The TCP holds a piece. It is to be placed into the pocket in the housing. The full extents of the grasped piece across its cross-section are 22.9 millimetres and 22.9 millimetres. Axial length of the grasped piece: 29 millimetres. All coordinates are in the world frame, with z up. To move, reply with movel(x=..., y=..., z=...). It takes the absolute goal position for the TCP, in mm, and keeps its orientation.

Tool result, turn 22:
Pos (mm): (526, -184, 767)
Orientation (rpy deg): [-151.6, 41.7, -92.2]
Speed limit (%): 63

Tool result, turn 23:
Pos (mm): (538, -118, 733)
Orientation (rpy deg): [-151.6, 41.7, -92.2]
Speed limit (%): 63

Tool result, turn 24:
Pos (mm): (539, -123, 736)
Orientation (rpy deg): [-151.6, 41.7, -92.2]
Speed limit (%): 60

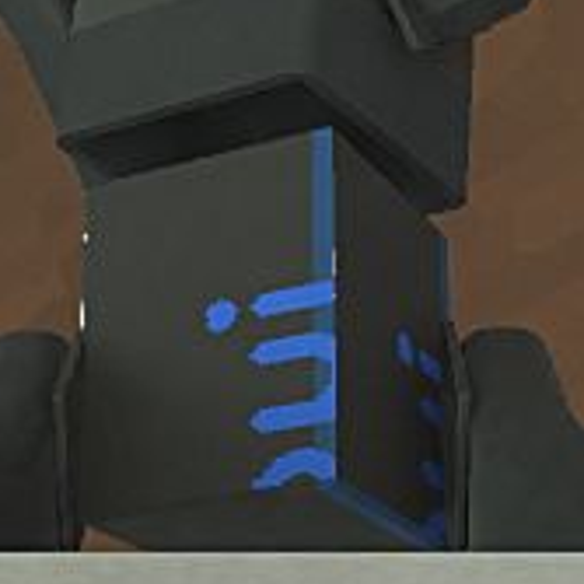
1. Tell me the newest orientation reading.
[-151.6, 41.7, -92.2]
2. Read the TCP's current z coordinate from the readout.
736
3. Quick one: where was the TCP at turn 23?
(538, -118, 733)
